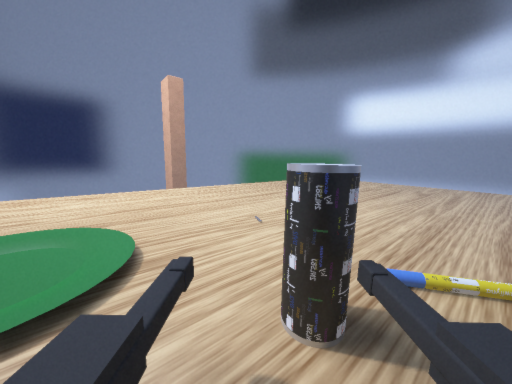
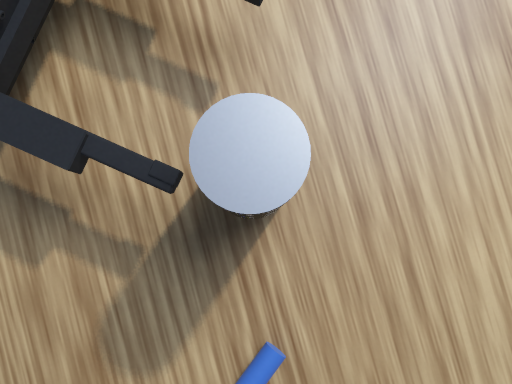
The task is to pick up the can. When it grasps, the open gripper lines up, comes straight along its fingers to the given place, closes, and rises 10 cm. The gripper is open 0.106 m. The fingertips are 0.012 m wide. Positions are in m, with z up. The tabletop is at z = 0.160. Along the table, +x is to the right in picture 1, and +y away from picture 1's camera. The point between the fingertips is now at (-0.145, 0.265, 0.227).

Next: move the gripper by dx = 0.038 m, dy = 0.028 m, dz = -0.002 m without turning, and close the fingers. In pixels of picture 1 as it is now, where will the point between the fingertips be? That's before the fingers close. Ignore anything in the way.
(320, 253)

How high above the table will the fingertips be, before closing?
0.065 m

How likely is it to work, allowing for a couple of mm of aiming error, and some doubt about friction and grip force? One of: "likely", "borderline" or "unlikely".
likely
